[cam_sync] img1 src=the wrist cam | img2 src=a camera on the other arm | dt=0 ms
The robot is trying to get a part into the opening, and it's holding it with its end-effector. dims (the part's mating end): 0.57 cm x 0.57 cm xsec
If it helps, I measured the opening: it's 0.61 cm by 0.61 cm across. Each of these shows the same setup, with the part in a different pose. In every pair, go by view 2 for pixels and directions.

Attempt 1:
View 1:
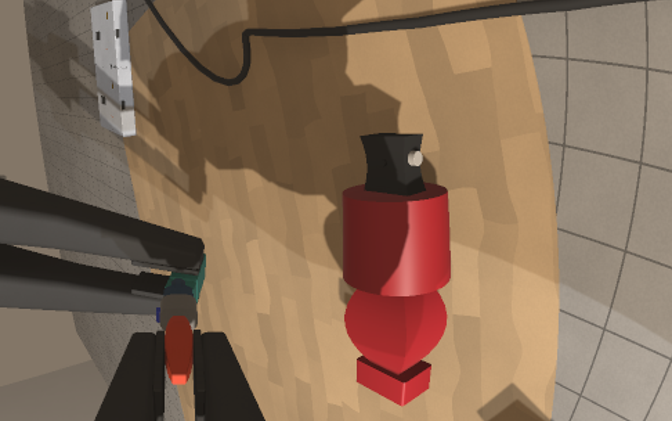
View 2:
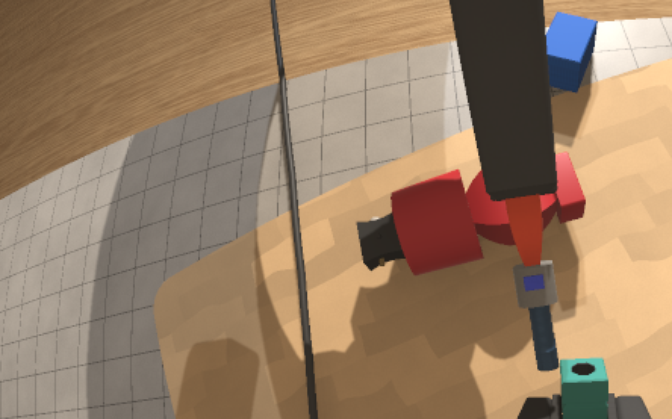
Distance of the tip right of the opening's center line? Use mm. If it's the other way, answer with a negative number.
-9.2
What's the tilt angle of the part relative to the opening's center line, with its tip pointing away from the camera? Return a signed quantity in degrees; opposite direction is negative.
-12.3
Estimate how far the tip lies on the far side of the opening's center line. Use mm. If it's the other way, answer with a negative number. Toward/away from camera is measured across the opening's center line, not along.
-0.4
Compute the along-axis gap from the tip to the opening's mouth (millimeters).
0.9

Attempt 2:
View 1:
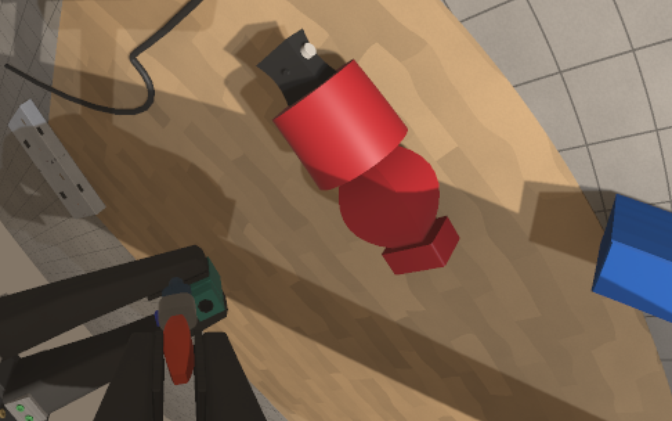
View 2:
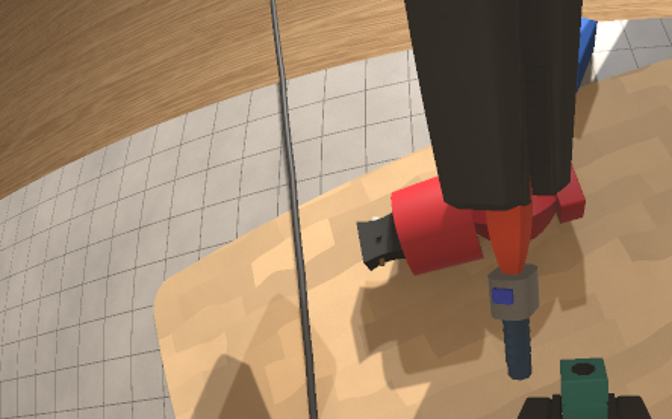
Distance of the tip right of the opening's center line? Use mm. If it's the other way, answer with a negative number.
-16.6
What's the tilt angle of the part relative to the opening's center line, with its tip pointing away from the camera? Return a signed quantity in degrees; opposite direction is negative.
-2.3
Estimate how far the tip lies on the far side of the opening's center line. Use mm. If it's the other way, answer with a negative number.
-4.8
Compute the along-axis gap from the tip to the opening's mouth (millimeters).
1.8

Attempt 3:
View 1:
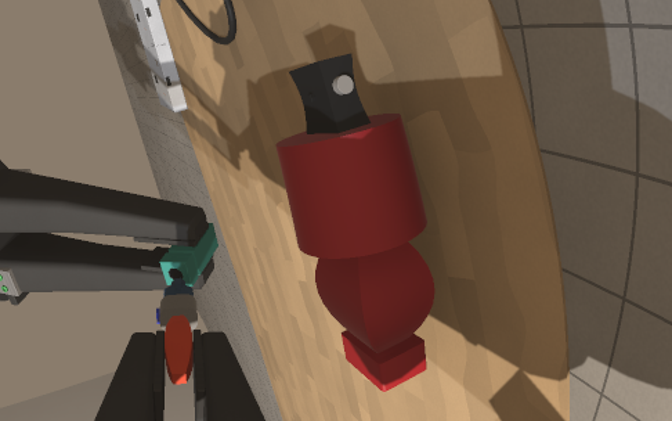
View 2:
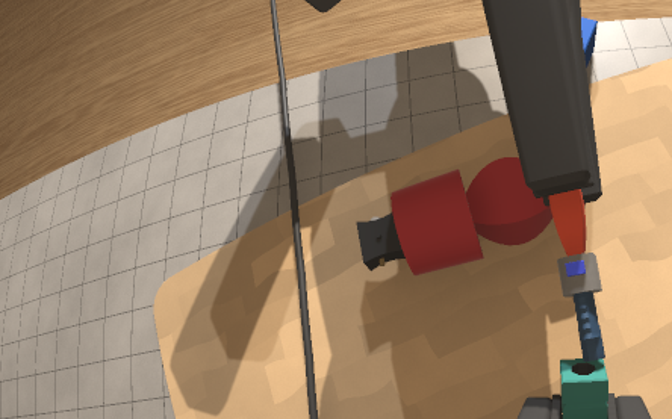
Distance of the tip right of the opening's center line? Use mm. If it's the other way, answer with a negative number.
3.1
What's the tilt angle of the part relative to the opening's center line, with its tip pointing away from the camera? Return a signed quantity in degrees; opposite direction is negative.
-26.1
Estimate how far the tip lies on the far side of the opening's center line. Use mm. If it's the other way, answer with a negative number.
1.5
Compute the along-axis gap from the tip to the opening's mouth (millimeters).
1.9

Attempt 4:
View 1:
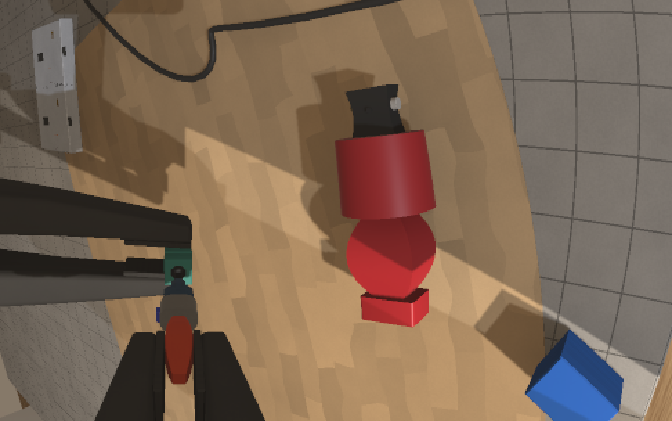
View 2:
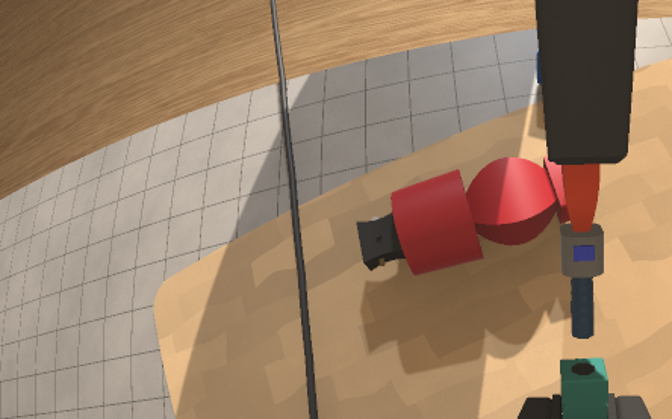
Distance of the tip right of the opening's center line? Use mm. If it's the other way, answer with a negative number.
0.0
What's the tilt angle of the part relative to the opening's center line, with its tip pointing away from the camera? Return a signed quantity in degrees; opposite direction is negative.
0.0
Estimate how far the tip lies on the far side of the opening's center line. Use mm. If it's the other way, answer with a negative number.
0.0
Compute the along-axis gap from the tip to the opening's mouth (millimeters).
10.5

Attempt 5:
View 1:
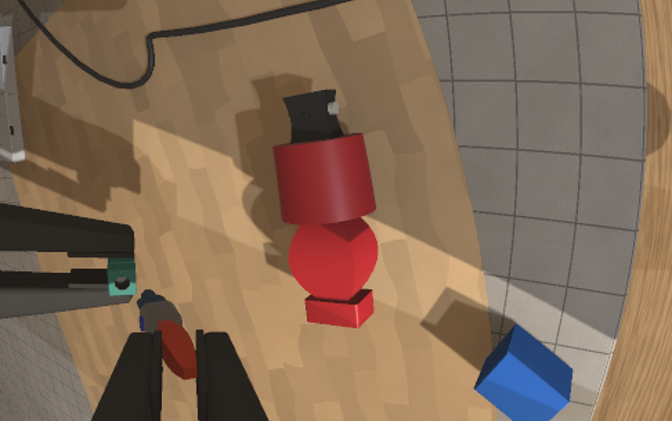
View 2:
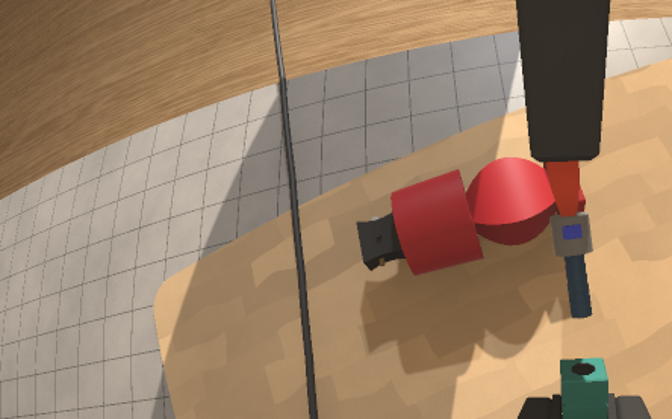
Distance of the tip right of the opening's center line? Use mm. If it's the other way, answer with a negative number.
-0.2
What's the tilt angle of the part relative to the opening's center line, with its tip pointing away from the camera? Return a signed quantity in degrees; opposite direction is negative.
-8.1
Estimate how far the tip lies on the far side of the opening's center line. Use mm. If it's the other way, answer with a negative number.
10.4
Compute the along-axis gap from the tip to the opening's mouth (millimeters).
11.0
